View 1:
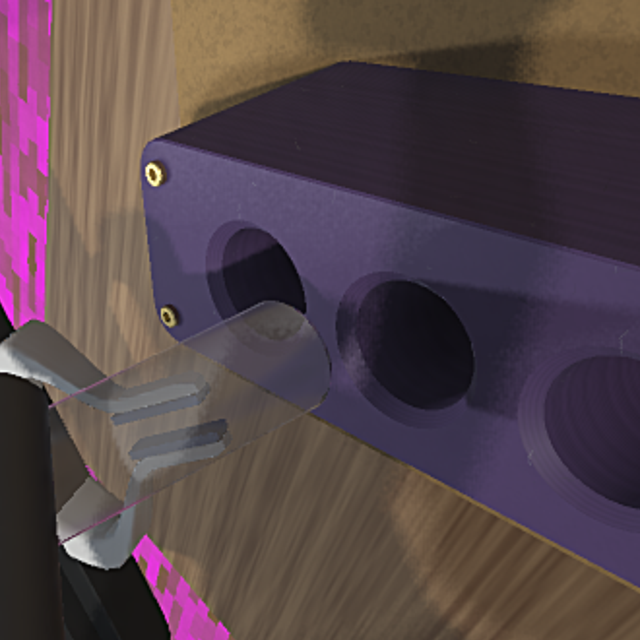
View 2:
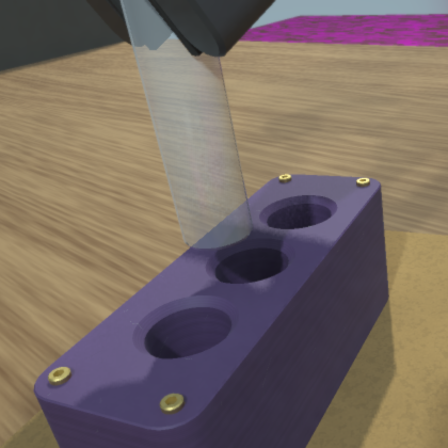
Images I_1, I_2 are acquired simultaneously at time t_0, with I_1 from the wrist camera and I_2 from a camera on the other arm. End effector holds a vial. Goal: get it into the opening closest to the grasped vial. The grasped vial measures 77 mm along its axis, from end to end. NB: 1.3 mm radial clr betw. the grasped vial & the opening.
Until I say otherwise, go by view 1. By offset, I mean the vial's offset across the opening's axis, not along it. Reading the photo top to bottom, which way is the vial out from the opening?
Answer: Toward the top
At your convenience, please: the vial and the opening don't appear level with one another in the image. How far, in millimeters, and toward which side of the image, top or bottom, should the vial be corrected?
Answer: Toward the bottom, 6.5 mm
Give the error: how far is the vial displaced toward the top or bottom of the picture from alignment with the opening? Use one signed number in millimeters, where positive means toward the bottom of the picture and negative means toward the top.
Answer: -6.5 mm
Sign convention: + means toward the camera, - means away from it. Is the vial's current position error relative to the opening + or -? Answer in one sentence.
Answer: The error is -.
